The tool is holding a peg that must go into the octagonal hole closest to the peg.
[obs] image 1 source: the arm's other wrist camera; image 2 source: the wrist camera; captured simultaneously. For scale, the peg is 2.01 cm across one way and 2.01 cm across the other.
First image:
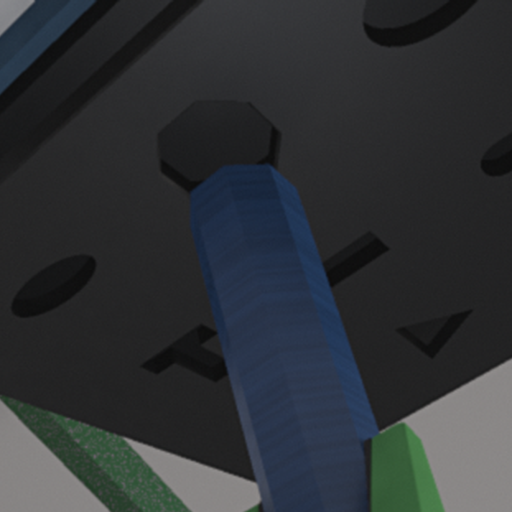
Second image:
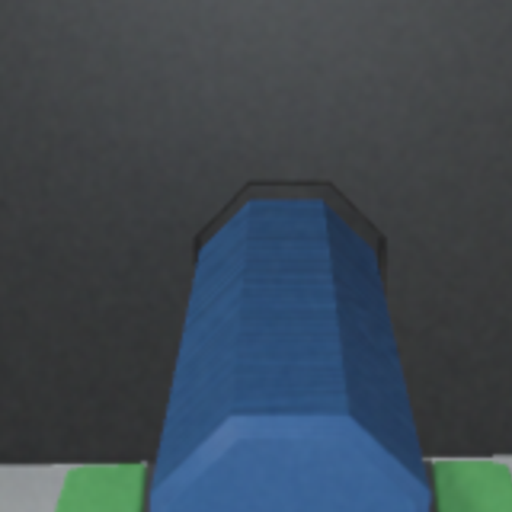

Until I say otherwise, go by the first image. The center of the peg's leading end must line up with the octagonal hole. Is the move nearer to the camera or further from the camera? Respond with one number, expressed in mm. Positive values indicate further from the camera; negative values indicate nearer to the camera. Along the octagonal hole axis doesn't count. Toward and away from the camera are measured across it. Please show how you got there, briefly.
The first image: tip at [241, 202], octagonal hole at [219, 154]
The second image: tip at [288, 283], octagonal hole at [291, 276]
Let g be the gap along the axis, d the offset away from the first image's camera, and s the offset to the right in the first image
s ≈ 1.7 mm
In the first image it looks 9.1 mm out along the axis: 0.67 g + 0.74 d - 0.01 s = 9.1
In the second image it looks 0.8 mm out along the axis: 0.25 g - 0.79 d - 0.56 s = 0.8
Solving: g = 11.9 mm, d = 1.5 mm
Final answer: -1.5
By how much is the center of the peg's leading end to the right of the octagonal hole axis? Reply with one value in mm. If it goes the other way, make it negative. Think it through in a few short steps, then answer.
Tip at [241, 202], octagonal hole at [219, 154]
Gap along the axis ≈ 11.8 mm
Pushed straight in, it lands at [229, 158]
Its miss has a component of 8.4 px to the right
Scale that way ≈ 5.07 px/mm
Offset = 8.4 / 5.07 = 1.7 mm
Final answer: 1.7
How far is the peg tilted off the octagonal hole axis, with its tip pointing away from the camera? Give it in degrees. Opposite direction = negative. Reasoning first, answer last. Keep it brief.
If it were straight, the peg would be seen about 45° from end-on
It's seen about 45° from end-on
Its back end leans 45 - 45 = 0°
Final answer: 0
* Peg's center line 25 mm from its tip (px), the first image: [271, 303]
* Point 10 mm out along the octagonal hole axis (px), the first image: [229, 191]
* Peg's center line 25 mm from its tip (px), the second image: [288, 345]
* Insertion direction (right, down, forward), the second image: [-0.11, -0.39, 0.92]
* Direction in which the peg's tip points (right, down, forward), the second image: [-0.09, -0.39, 0.92]
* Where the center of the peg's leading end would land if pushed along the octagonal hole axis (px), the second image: [285, 259]
